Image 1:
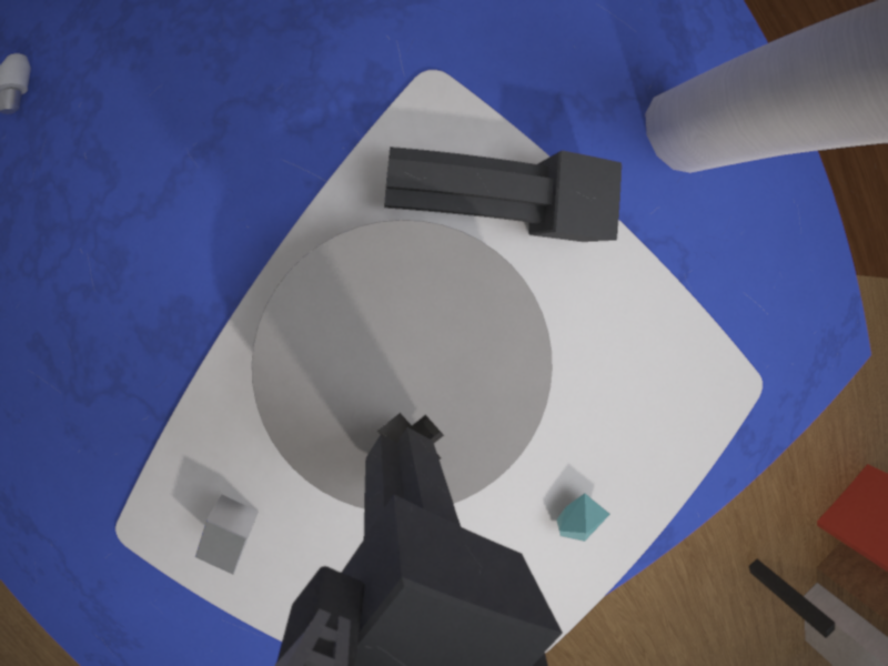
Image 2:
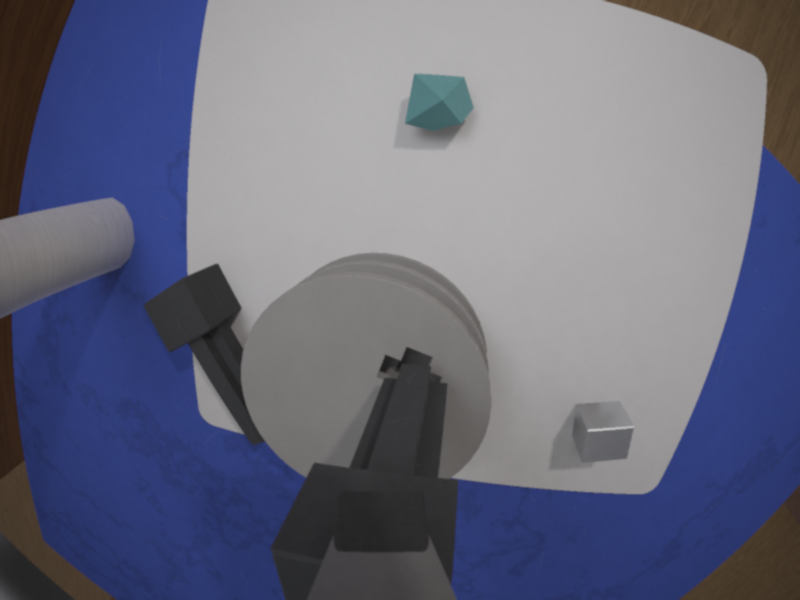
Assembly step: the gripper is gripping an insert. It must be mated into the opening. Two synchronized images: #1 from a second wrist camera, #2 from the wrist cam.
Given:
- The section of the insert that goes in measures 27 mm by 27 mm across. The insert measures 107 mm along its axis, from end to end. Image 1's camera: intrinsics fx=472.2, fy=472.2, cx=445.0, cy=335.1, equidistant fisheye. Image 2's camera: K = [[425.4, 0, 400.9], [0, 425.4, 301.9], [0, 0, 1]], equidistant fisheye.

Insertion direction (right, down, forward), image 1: [-0.14, -0.16, 0.98]

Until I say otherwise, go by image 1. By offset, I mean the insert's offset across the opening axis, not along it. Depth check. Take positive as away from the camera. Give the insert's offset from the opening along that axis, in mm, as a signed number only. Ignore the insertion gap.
+2.1
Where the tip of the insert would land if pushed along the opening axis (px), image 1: x=401, y=450
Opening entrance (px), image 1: x=409, y=445
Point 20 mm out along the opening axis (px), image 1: x=413, y=464
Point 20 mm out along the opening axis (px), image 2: x=402, y=399
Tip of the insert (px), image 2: x=415, y=392

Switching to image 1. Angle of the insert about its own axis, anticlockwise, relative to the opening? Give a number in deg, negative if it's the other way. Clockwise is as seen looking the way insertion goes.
+18.8

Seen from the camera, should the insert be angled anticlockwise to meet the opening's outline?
No
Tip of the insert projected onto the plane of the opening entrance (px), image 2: x=417, y=381
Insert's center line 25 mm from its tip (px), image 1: x=406, y=490
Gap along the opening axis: 10.7 mm
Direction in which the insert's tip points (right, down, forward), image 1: [-0.14, -0.16, 0.98]
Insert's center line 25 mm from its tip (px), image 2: x=407, y=425
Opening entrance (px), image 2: x=408, y=377

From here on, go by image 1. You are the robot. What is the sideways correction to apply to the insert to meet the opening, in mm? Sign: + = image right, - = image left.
+3.9 mm

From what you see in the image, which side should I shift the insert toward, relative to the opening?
The right
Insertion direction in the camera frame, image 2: [0.14, -0.30, 0.94]
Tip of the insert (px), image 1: x=402, y=461
